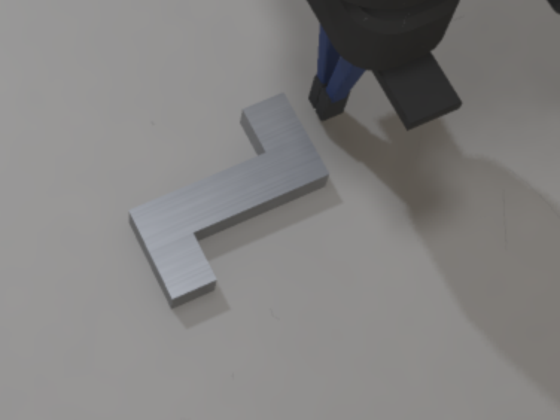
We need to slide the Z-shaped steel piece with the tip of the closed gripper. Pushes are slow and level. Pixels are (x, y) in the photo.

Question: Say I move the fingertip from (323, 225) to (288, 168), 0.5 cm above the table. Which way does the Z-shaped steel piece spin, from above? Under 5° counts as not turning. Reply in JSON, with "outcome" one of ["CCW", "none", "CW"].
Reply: {"outcome": "CCW"}
